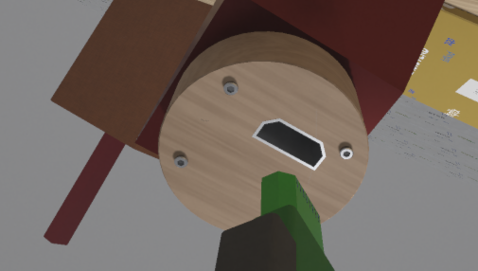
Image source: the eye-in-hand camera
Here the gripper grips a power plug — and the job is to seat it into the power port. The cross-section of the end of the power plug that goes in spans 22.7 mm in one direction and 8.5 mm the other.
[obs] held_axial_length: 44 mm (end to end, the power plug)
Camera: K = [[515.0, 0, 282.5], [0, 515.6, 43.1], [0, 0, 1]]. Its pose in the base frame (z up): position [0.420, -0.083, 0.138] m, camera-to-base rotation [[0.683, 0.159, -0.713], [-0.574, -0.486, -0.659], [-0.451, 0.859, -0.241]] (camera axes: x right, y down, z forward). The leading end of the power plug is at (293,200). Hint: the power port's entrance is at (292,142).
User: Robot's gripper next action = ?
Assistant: Turn the power plug 31° counterclockwise, as seen from its back end. Then push it straight in.
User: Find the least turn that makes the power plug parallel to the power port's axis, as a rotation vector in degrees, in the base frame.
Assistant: [-1, -1, 1]
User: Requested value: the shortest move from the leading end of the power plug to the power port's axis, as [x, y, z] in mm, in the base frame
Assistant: [0.0, -0.1, 0.1]
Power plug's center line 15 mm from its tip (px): (296,241)
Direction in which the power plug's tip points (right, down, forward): [-0.02, -0.40, 0.92]
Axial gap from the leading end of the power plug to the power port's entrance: 29.3 mm
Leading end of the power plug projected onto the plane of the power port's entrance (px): (292,141)
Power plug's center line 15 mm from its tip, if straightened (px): (294,240)
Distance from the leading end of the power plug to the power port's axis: 0.1 mm
